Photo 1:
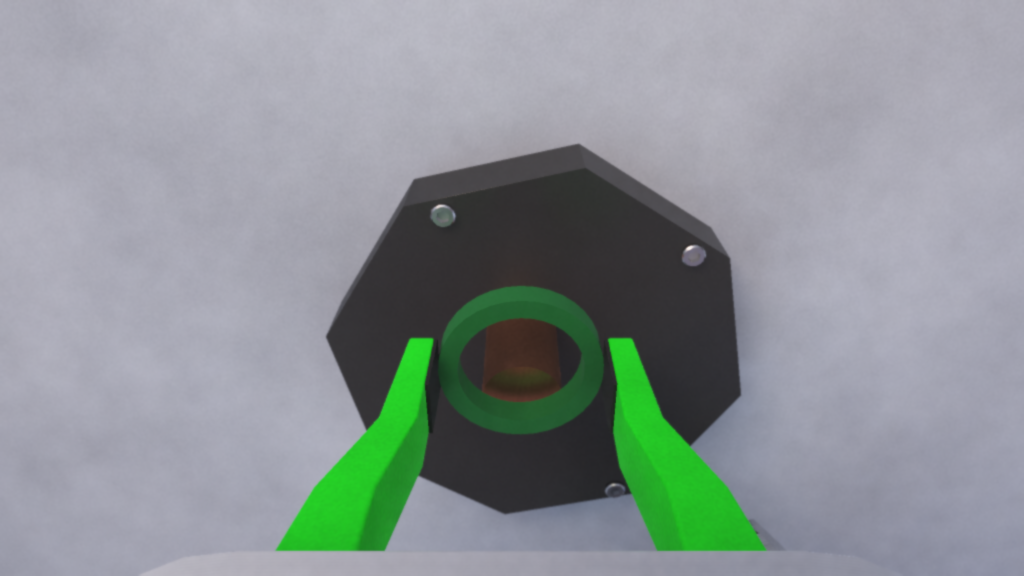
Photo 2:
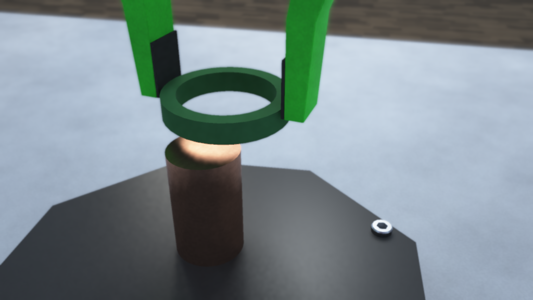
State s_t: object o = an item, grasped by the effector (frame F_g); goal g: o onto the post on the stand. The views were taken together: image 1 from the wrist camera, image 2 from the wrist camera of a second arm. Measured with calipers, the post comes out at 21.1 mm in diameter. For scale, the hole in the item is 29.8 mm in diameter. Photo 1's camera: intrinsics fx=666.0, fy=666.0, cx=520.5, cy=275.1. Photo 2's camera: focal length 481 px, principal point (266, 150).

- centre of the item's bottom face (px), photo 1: (520, 354)
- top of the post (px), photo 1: (522, 399)
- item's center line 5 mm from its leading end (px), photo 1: (521, 366)
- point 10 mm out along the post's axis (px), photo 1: (522, 425)
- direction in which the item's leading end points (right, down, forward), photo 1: [-0.02, -0.49, 0.87]
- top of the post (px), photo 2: (203, 149)
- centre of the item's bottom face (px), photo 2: (227, 112)
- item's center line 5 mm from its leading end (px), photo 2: (226, 97)
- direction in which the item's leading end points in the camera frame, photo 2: [-0.01, 0.85, 0.53]
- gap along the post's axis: 4 mm
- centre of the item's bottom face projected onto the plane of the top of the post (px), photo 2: (227, 122)
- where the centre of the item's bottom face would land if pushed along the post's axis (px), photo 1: (520, 345)

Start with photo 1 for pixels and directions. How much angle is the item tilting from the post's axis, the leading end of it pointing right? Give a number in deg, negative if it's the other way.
-1

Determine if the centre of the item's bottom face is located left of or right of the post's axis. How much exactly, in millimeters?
0 mm

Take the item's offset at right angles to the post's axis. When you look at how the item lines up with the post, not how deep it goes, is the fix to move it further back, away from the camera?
Yes
